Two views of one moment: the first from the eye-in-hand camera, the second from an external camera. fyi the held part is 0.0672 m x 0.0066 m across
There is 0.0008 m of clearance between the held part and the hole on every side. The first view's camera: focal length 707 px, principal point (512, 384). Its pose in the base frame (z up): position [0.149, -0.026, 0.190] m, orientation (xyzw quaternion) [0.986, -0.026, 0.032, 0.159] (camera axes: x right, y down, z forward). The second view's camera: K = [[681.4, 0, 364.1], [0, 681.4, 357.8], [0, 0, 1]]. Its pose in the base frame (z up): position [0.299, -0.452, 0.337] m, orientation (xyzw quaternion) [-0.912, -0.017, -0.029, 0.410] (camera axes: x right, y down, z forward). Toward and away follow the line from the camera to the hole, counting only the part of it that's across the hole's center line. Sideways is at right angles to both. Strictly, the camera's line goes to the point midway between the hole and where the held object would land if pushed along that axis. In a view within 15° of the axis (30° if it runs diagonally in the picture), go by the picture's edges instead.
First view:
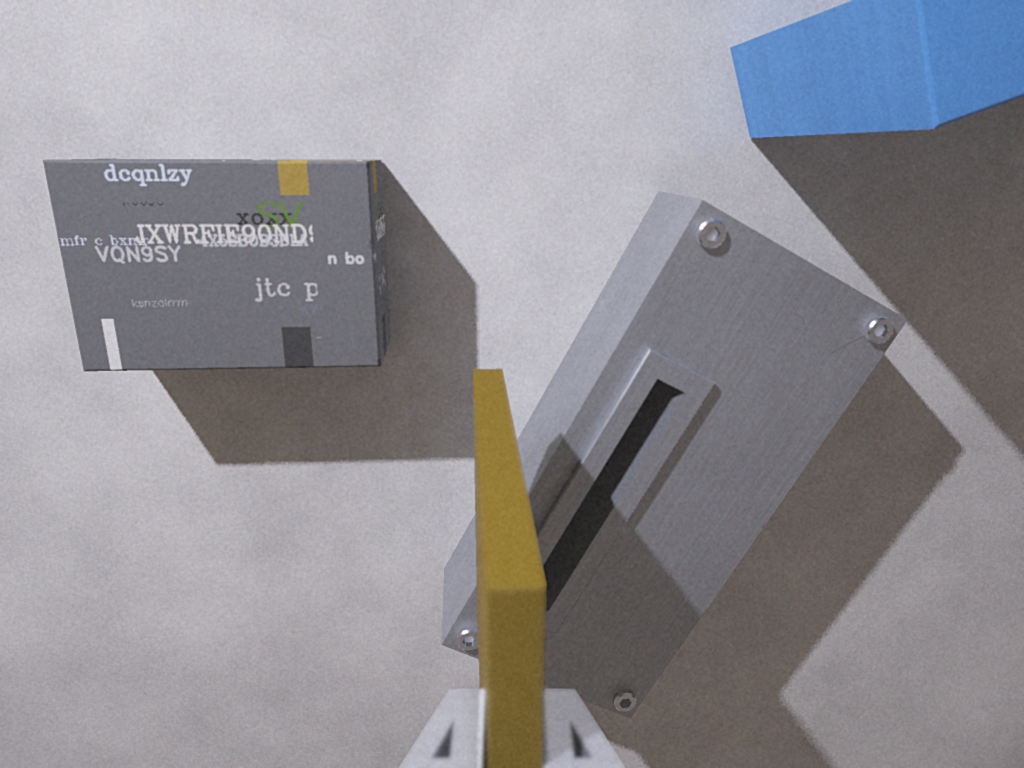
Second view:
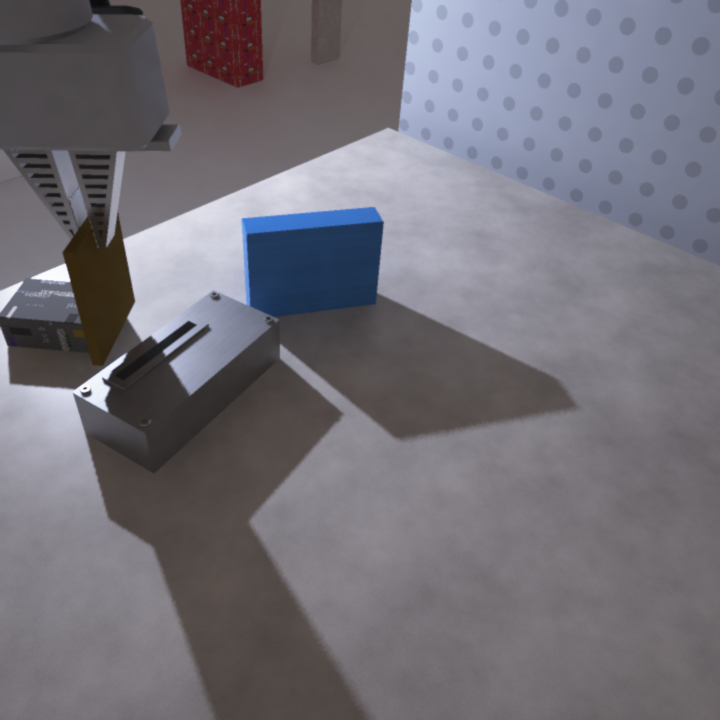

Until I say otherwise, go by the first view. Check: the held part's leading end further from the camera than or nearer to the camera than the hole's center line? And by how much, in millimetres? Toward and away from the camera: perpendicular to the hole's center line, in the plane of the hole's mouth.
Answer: Nearer, 10.9 mm
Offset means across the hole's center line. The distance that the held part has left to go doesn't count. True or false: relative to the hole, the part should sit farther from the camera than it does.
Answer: True
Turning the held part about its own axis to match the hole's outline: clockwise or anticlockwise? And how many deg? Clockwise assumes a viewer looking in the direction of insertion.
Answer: Clockwise, 28 degrees
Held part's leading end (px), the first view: (489, 504)
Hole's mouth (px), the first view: (600, 501)
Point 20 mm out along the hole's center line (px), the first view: (616, 542)
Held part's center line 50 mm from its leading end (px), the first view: (500, 643)
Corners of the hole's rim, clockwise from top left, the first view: (657, 378), (685, 392), (548, 611), (521, 600)
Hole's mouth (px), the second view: (157, 349)
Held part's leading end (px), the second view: (115, 331)
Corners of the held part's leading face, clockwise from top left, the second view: (126, 301), (135, 301), (103, 366), (92, 365)
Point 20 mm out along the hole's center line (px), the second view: (153, 325)
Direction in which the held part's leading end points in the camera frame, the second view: [-0.07, 0.75, 0.66]
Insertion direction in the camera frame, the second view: [-0.07, 0.75, 0.66]
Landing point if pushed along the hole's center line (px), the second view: (117, 341)
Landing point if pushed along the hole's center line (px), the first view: (487, 488)
